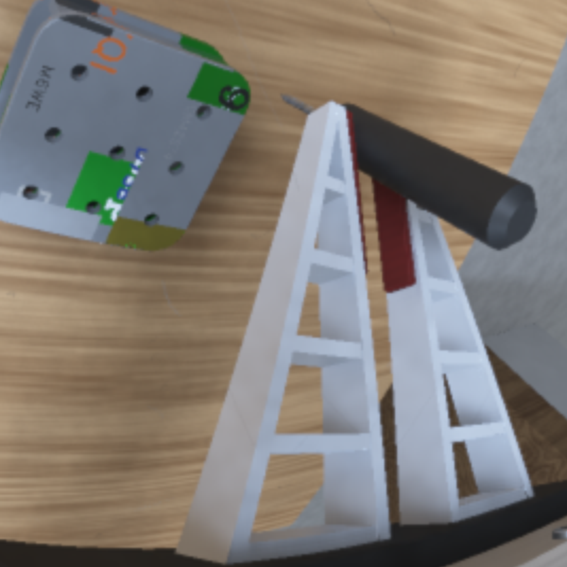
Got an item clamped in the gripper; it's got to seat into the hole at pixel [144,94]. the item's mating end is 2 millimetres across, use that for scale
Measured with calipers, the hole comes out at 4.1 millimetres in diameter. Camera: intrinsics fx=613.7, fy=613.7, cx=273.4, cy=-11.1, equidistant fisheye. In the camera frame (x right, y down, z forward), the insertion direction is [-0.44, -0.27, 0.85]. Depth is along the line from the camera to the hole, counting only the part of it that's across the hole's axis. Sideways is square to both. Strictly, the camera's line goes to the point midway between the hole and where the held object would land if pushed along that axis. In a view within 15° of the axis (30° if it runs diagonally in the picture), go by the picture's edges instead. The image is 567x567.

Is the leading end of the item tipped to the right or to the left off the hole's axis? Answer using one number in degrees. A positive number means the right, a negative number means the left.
-7

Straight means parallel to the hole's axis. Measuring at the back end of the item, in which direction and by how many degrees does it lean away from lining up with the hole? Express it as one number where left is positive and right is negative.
-7°

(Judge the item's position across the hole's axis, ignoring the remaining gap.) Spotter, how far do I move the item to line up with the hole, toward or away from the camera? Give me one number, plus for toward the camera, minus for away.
+18.8 mm

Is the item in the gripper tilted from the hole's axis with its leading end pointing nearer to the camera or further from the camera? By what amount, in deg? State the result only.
6° further

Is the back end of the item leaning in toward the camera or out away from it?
toward
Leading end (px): [280, 94]
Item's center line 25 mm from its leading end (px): [339, 127]
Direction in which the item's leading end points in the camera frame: [-0.47, -0.12, 0.87]
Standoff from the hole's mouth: 9.3 mm
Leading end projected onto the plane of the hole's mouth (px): [264, 79]
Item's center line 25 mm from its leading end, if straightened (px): [335, 144]
